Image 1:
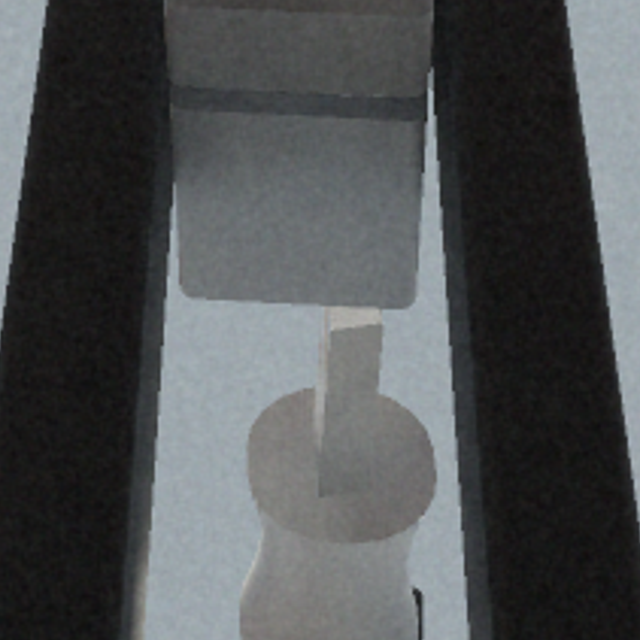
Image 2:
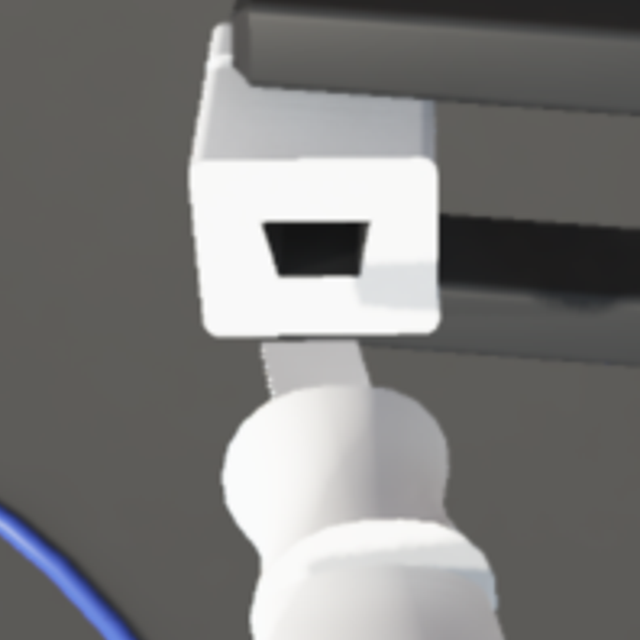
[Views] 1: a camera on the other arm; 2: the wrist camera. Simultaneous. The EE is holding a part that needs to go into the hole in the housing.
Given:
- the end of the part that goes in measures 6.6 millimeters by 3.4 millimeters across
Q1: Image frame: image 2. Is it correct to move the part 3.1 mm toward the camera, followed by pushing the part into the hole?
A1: No. Tilt the part's rear end 10.0° left and 3.3° away from the camera, pivoting on its tip. Roll it 5.6° counterclockwise, as seen from its rear end. Then make that move, and push it straight in.
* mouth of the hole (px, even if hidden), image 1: (306, 193)
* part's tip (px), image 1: (354, 297)
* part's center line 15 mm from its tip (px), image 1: (340, 471)
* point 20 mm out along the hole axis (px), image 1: (304, 398)
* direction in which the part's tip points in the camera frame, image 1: [0.05, -0.88, -0.47]
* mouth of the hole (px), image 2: (317, 249)
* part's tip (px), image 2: (307, 363)
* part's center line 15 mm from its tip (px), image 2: (339, 481)
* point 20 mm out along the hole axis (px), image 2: (305, 406)
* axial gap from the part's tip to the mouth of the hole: 9.9 mm
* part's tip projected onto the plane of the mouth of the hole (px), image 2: (312, 288)
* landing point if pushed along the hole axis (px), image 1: (357, 189)
